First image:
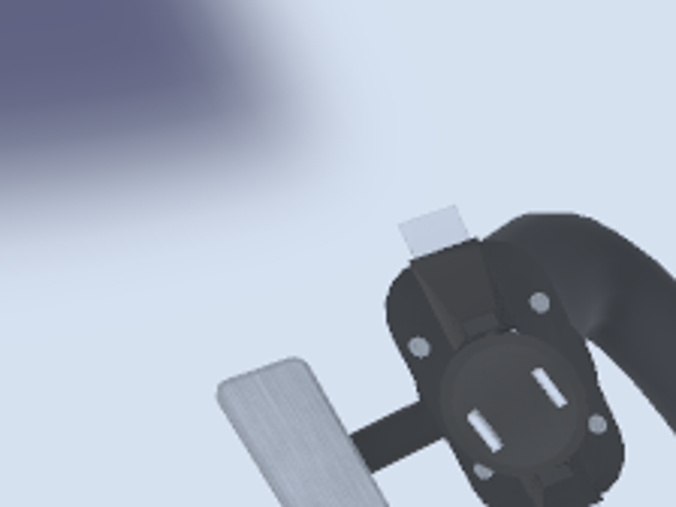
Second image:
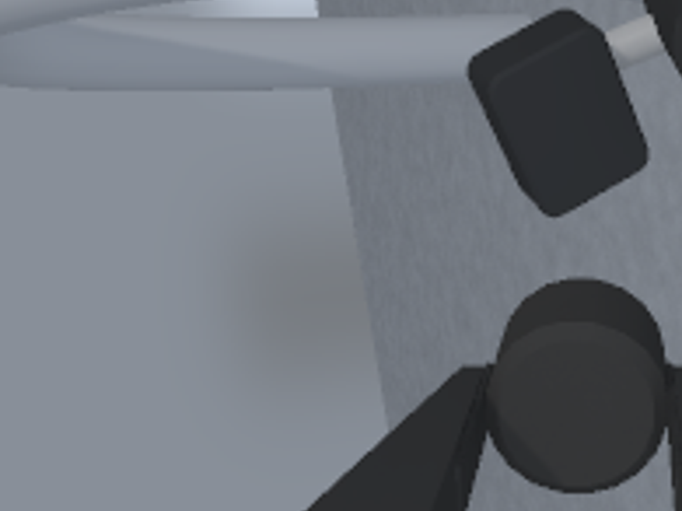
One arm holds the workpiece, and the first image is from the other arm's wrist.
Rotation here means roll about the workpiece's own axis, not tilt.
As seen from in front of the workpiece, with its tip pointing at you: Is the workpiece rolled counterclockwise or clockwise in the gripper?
counterclockwise
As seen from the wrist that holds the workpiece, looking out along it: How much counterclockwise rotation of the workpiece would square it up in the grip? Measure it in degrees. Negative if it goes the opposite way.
12
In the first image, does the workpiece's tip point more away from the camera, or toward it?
toward
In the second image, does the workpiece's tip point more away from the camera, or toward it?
away
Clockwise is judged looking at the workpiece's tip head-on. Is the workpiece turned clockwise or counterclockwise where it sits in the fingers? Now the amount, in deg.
counterclockwise, 12°
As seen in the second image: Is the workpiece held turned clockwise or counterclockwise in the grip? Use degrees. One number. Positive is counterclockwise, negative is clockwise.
-12
